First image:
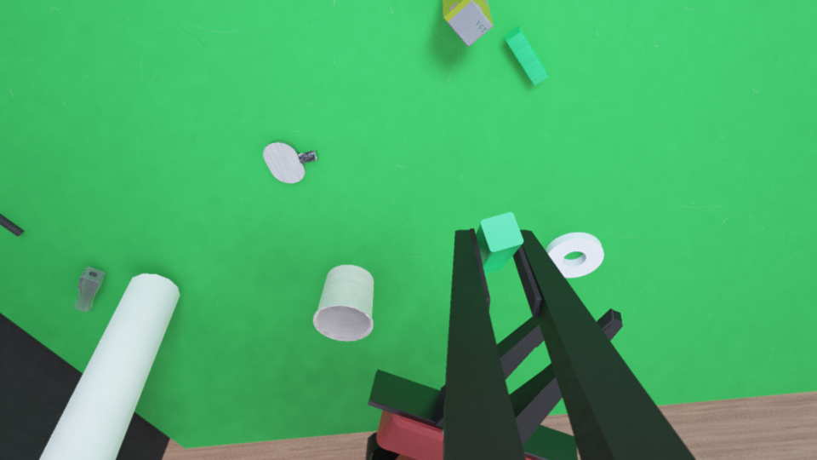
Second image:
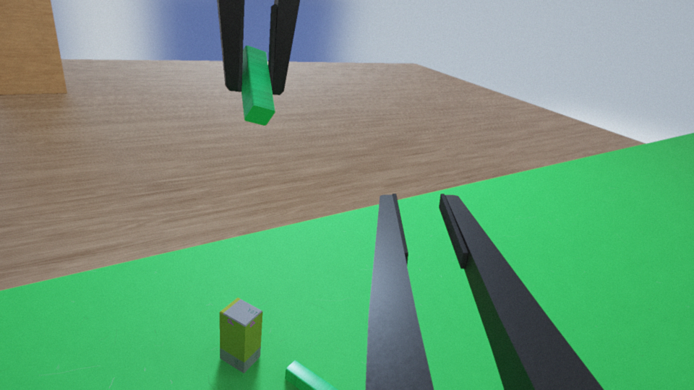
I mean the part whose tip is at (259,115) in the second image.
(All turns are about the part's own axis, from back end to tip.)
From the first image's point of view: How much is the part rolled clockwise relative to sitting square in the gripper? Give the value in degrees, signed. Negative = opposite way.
-16
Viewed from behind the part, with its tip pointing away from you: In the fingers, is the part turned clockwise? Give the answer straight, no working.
no
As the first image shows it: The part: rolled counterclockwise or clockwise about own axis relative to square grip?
counterclockwise
